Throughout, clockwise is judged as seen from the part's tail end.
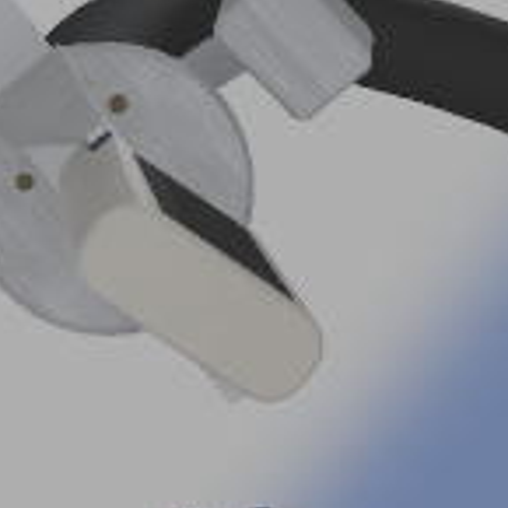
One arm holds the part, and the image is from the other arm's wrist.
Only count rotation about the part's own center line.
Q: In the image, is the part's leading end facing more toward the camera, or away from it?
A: Toward

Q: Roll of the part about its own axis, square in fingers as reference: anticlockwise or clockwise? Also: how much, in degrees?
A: 16.2° clockwise
